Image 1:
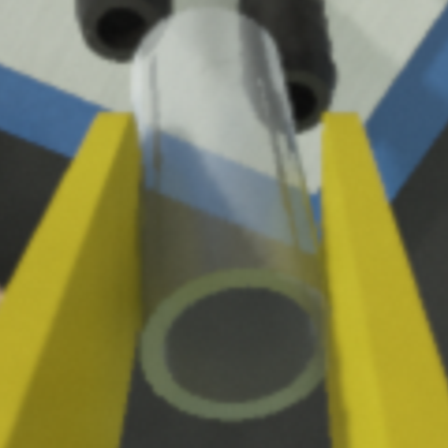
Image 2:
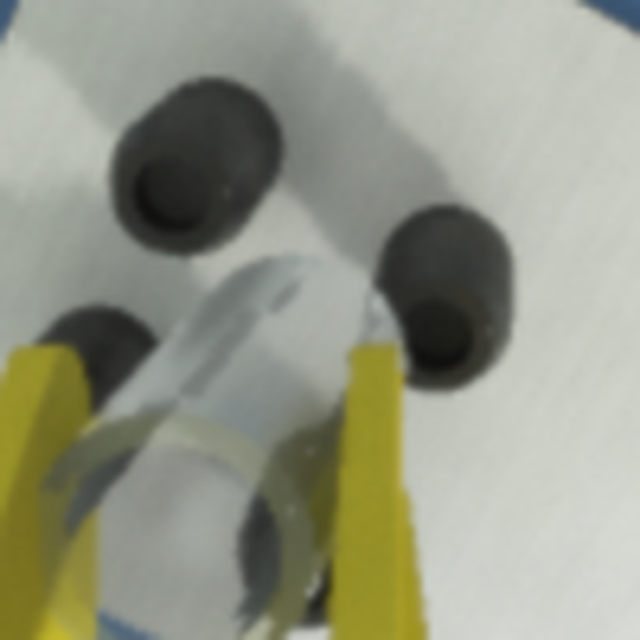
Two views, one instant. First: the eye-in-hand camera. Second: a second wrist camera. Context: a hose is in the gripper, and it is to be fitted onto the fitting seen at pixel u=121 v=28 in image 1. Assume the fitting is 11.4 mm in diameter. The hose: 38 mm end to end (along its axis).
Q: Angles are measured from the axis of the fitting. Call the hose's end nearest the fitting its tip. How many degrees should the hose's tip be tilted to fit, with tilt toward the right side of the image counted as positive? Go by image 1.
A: 4°
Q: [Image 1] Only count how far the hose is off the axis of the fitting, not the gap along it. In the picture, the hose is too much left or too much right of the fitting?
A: Too much right
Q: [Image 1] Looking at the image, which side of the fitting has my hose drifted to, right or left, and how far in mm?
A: Right, 9 mm
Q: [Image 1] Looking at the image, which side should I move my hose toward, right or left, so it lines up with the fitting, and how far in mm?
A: Left, 9 mm
